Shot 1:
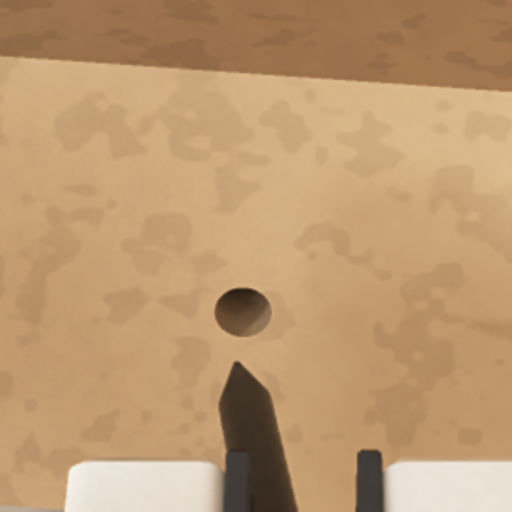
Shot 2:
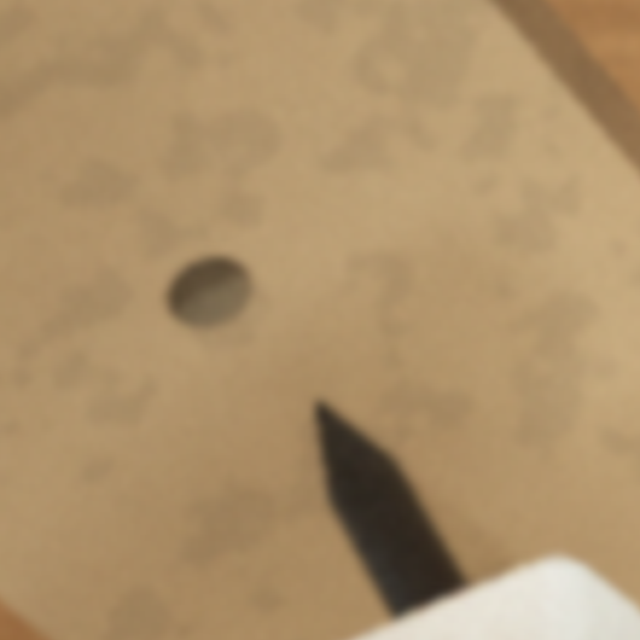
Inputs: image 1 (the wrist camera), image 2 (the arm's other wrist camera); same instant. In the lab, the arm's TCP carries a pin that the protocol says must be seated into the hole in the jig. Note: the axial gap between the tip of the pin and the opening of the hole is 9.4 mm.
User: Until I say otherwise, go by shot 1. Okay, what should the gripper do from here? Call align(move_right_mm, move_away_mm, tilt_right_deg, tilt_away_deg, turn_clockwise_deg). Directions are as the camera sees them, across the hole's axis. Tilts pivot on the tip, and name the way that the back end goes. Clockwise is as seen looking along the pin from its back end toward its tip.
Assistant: align(0.2, 2.7, -8, 5, 0)

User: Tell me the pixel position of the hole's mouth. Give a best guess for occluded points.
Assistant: (243, 312)

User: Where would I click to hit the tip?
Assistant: (236, 364)

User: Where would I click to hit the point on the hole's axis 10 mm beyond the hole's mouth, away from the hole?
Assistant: (236, 412)

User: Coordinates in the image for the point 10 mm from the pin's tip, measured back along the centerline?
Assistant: (258, 465)

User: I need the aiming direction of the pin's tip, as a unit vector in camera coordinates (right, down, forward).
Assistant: [-0.14, -0.26, 0.96]

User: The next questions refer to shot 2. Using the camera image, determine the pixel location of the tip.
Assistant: (318, 403)

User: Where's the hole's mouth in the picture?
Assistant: (210, 292)

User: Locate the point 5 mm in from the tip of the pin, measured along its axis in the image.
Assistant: (372, 498)

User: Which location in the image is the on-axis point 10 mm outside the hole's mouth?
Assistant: (265, 461)

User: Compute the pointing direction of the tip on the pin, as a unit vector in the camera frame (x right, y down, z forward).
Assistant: [-0.43, -0.48, 0.77]

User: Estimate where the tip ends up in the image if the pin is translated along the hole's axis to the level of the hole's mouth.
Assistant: (262, 248)

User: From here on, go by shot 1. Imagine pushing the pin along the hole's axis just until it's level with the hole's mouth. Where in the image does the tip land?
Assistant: (242, 273)
